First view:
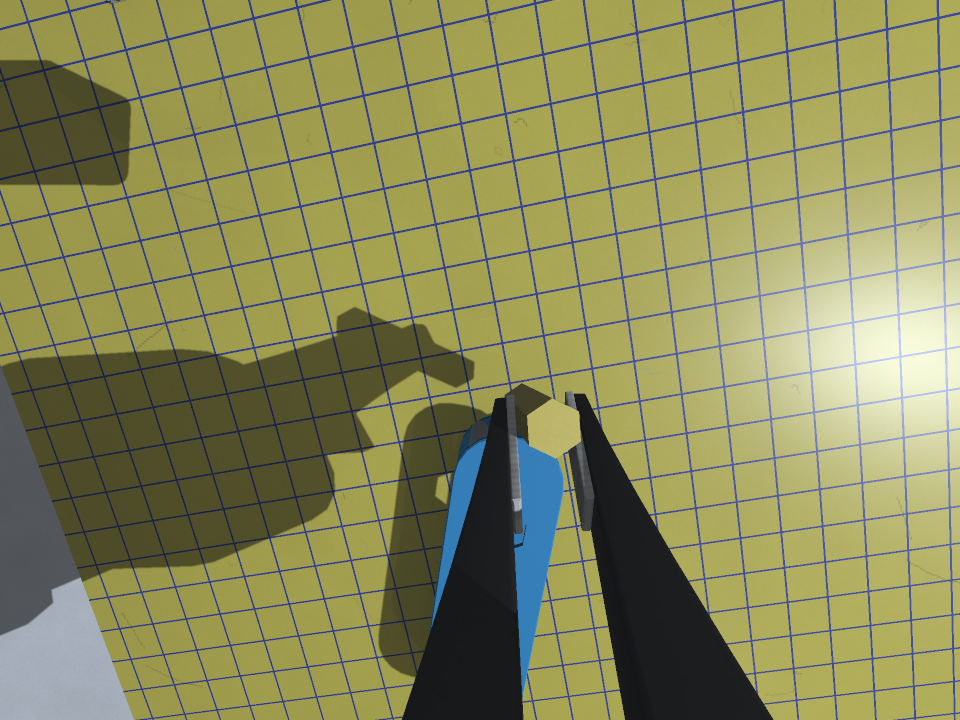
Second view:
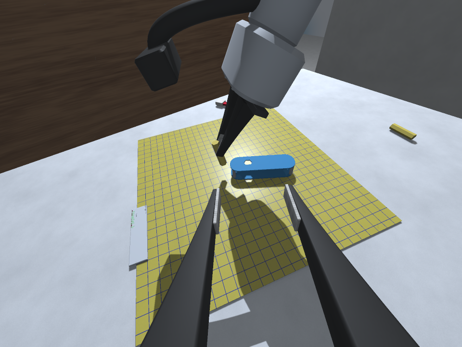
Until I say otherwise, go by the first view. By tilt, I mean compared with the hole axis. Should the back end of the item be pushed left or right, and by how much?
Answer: Left, 6°
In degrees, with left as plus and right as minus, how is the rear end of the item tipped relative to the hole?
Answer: -6°
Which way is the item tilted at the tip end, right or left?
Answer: Left
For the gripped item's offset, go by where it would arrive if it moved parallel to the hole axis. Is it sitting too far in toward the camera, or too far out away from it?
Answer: Too far in toward the camera
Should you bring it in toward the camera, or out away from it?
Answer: Out away from it
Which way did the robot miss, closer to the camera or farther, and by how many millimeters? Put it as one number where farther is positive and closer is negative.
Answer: -38 mm
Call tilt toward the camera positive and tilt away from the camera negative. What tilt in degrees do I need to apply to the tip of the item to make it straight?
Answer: +9°
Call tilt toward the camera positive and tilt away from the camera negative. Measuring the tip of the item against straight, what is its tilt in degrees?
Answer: -9°
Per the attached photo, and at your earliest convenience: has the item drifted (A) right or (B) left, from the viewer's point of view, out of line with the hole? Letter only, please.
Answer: A
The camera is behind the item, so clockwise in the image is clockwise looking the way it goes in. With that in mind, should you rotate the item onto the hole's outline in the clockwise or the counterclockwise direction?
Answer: Rotate it in the clockwise direction.
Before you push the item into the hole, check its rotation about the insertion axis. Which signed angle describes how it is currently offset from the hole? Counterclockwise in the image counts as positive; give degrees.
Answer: +13°
